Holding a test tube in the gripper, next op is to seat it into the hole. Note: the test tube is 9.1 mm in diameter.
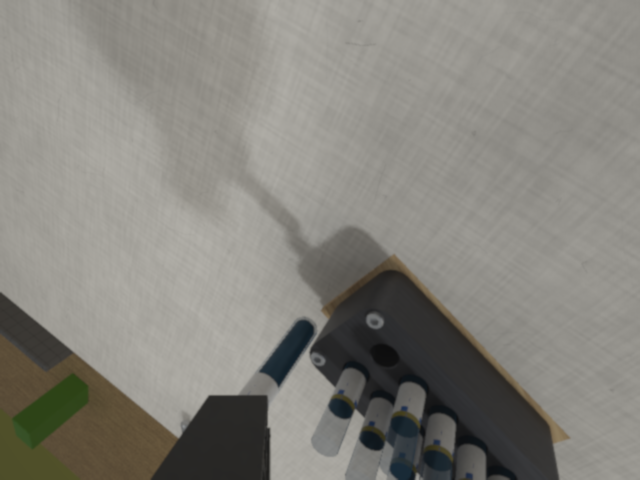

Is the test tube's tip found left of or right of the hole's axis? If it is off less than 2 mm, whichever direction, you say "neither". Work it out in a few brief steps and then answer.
Tip at x=306, y=326, hole at x=384, y=356
Gap along the axis ≈ 6.4 mm
Pushed straight in, it lands at x=313, y=316
Its miss has a component of 81.2 px left
Scale that way ≈ 2.76 px/mm
Offset = 81.2 / 2.76 = 29.4 mm
Answer: left
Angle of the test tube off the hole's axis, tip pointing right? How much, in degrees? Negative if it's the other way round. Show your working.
Tip at x=306, y=326
30 mm back along its center line: x=264, y=385
If it were straight, that would be at x=265, y=385
The difference has a component of 0.4 px left
At about 3.39 px/mm, that's 0.4 / 3.39 = 0.1 mm
Its tail end leans asin(0.1 / 30) = 0° that way
Answer: 0
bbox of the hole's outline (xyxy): [370, 344, 398, 368]
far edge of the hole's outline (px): x=378, y=365
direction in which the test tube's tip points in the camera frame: [0.38, -0.38, 0.84]
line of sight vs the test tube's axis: 44 degrees
